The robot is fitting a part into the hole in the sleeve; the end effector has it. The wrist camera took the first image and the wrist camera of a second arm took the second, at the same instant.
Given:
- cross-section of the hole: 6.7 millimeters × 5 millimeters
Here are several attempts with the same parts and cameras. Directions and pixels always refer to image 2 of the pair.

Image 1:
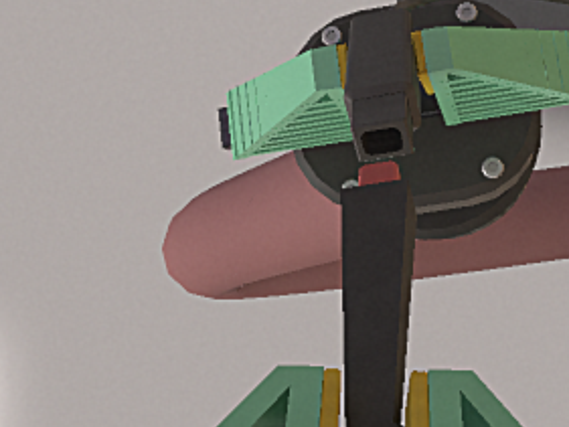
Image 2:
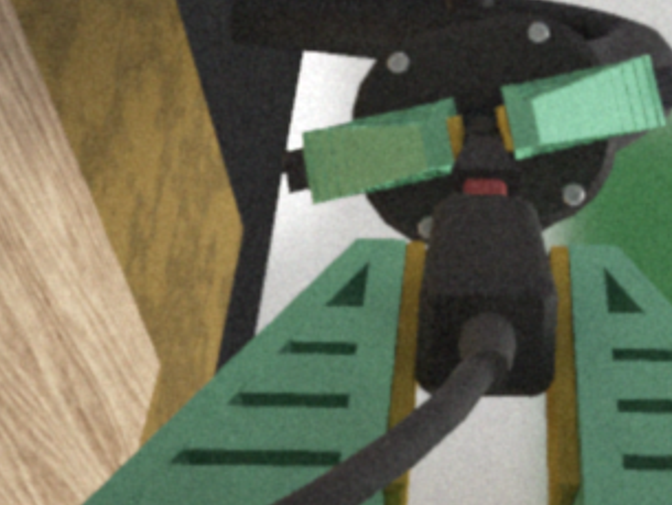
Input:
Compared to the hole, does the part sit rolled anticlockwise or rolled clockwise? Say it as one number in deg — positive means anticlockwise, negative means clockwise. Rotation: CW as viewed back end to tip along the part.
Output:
0
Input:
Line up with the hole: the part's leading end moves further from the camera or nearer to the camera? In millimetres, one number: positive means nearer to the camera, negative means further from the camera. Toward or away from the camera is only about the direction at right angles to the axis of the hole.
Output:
0.0
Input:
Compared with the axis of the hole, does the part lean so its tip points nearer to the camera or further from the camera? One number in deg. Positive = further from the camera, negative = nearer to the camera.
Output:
0

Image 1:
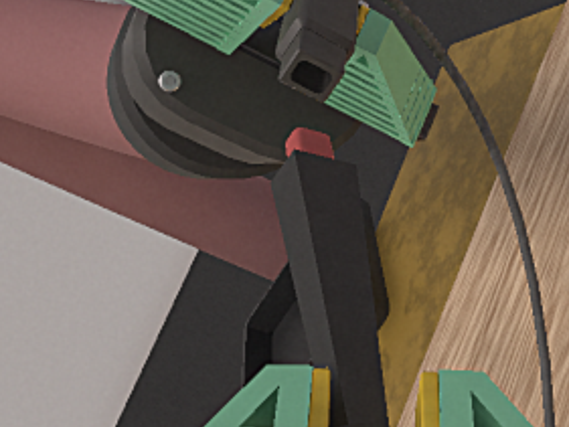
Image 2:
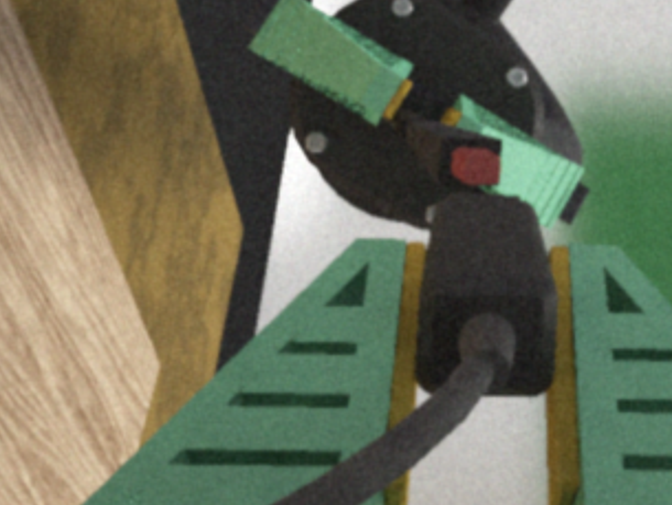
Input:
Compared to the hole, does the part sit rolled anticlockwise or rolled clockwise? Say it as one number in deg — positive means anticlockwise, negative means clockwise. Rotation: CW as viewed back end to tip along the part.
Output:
2
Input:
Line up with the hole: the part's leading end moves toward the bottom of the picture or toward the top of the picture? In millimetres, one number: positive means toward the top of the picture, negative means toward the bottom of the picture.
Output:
-2.3
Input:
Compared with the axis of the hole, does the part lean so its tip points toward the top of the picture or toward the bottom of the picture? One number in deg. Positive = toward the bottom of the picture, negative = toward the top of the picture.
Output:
-2
